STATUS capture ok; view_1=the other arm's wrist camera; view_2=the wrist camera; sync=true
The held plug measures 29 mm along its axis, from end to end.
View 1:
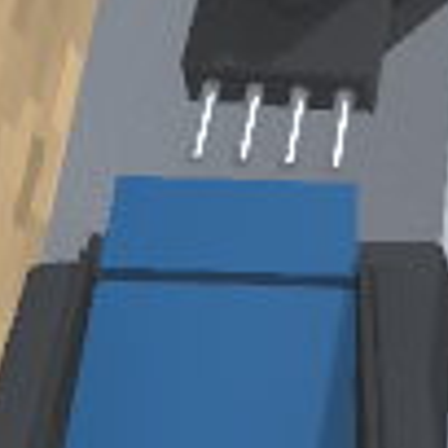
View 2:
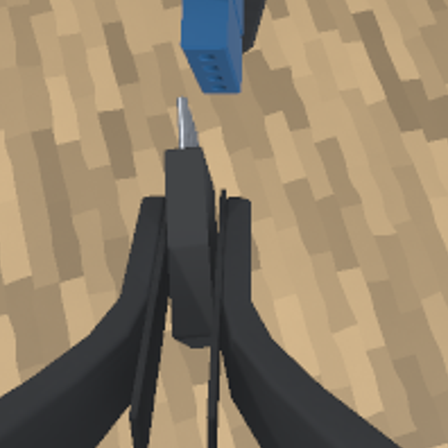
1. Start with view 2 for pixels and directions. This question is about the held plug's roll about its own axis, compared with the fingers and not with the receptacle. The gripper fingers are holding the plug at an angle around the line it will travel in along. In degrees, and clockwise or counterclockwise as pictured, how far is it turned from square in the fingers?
4 degrees, counterclockwise
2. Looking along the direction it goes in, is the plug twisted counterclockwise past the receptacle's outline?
No.
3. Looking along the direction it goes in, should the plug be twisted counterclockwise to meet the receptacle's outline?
Yes.
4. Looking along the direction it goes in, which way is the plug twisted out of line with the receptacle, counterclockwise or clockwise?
It's twisted 3° clockwise out of line.
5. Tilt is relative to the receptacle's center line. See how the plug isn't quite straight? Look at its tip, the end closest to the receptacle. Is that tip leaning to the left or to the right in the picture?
Left
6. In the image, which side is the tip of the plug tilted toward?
Left
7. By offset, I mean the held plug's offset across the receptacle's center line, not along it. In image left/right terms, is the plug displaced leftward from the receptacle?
Yes
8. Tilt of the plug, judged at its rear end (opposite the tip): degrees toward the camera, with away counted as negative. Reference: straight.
7°
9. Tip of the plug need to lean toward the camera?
Yes
